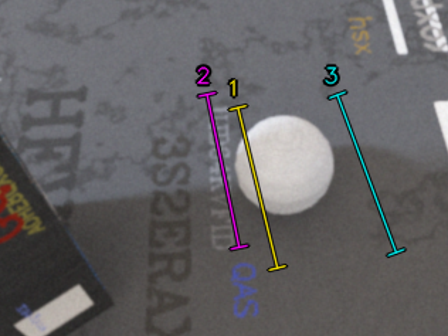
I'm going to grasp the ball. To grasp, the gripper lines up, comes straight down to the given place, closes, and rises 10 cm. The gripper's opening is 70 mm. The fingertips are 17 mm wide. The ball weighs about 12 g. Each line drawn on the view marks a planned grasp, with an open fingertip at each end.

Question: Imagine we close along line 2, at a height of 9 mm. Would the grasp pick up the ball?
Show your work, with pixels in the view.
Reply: Open fingertips: (207, 94) and (239, 247)
Way in: clear.
The fingers overlap it by 19 mm from their tips.
They only catch its edge, so the first finger pushes it aside.
Answer: No.
